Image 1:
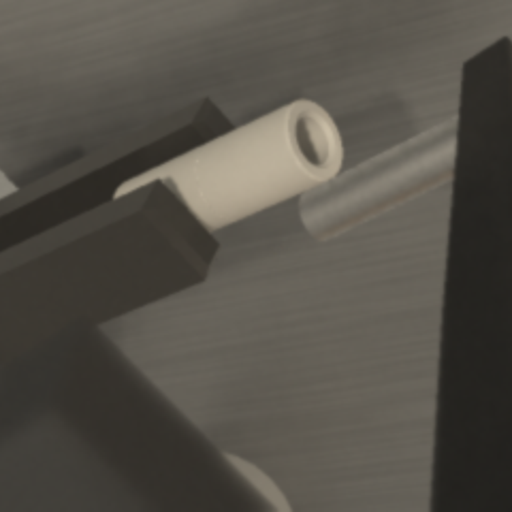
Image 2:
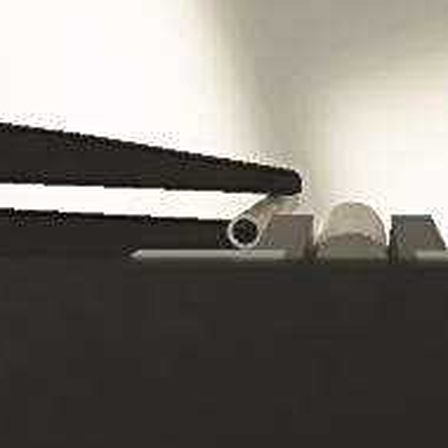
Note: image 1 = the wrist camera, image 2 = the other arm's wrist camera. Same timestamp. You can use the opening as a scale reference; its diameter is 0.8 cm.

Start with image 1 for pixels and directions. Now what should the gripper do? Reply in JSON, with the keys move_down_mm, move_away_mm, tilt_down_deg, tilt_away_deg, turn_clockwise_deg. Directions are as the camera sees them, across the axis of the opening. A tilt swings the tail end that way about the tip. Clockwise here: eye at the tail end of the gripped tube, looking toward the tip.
{"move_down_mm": -10.2, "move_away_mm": 19.8, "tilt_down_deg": 3, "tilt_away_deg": -6, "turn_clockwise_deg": 0}
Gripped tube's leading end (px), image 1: x=315, y=216
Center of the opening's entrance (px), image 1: x=315, y=139
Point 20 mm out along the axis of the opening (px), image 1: x=414, y=94
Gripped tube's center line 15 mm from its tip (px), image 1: x=402, y=173
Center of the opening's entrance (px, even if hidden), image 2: x=352, y=234
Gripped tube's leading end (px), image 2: x=245, y=231
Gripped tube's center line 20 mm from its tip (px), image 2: x=263, y=217
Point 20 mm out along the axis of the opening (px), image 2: x=352, y=220
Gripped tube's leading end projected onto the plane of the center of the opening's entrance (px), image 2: x=240, y=239
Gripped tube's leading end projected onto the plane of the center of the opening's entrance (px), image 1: x=265, y=237
